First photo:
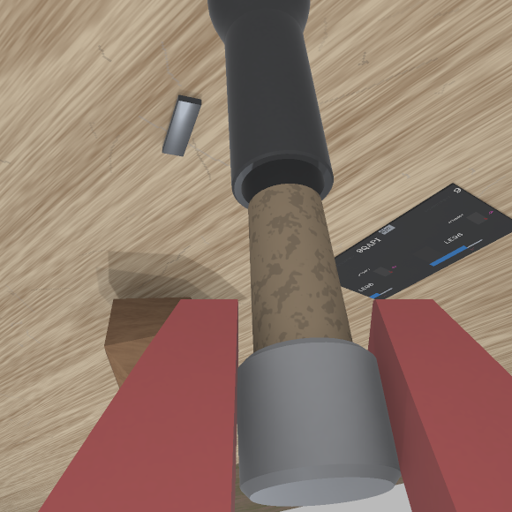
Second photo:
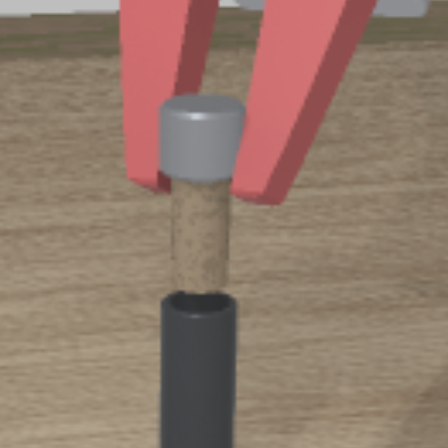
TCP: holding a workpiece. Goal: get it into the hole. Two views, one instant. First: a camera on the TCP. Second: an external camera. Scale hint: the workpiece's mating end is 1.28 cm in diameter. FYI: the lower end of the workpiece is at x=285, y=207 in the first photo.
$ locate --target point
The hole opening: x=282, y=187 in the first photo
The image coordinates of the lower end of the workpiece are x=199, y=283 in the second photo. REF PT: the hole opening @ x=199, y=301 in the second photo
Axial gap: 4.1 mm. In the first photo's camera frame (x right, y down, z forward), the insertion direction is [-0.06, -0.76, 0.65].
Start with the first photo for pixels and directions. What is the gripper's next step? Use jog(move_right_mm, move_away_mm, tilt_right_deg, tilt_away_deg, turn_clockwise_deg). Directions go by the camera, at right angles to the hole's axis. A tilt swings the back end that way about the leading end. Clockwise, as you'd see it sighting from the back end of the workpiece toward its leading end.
jog(0.1, 0.0, 0, 0, 0)
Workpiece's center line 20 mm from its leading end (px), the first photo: x=300, y=326
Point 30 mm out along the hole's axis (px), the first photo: x=306, y=369
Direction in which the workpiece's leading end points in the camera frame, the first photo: [-0.06, -0.76, 0.65]
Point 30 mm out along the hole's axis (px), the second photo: x=202, y=167
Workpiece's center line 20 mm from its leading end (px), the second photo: x=201, y=194
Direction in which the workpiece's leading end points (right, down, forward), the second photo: [0.00, 0.91, 0.41]
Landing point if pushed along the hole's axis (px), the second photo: x=199, y=301
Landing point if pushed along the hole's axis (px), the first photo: x=282, y=187
